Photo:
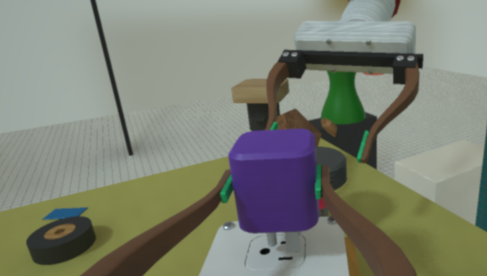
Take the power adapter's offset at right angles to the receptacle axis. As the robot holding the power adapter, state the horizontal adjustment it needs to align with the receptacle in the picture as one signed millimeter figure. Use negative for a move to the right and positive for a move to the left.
+4 mm
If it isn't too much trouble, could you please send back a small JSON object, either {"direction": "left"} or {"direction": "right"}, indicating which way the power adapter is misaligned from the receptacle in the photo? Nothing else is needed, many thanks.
{"direction": "right"}
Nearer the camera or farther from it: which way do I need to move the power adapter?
Farther from it.
